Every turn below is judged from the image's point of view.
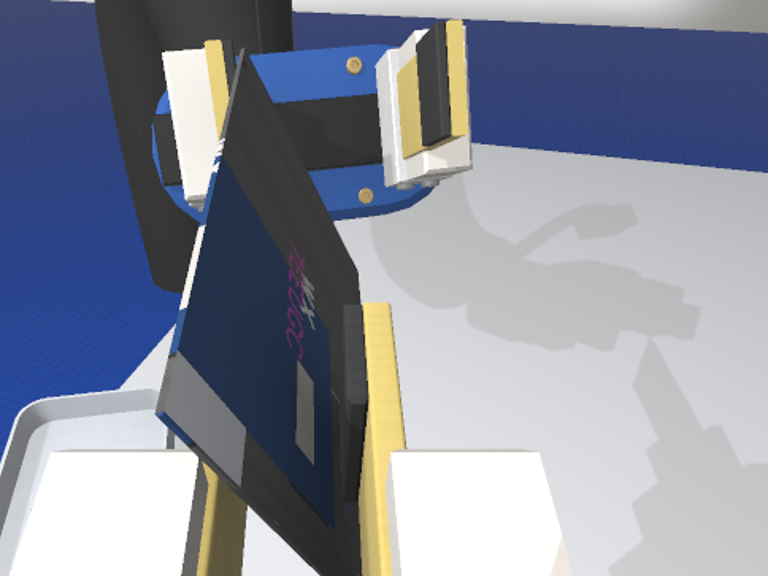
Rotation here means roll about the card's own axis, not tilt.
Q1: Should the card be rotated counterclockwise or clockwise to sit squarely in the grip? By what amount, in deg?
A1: Clockwise, 25°
